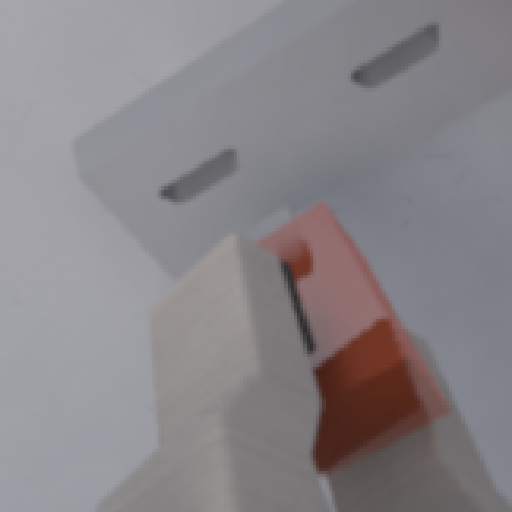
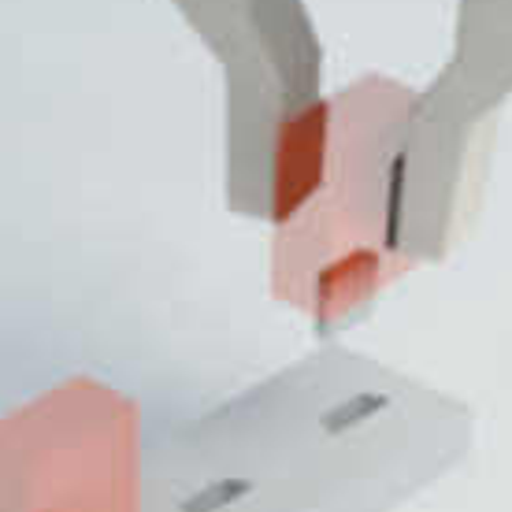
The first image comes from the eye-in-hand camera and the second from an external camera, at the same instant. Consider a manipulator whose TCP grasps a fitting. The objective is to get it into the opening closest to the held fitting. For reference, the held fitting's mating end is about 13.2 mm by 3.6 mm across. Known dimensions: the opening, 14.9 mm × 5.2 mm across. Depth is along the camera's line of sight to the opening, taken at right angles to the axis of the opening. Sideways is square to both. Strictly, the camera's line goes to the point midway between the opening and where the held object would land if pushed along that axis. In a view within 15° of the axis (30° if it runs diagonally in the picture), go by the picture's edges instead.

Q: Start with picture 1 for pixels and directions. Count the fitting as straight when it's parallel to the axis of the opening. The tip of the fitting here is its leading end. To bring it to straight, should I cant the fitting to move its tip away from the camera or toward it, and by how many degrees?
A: Tip toward the camera, 3.0°
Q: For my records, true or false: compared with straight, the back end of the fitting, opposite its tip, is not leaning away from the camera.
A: True
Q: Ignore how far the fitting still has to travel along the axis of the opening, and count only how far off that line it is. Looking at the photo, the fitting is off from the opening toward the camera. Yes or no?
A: Yes
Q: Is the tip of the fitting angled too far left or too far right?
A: Too far left
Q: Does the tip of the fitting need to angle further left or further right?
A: Further right
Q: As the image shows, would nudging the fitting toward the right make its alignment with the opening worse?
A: Yes
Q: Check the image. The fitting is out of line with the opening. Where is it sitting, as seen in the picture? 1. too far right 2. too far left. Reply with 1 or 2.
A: 1
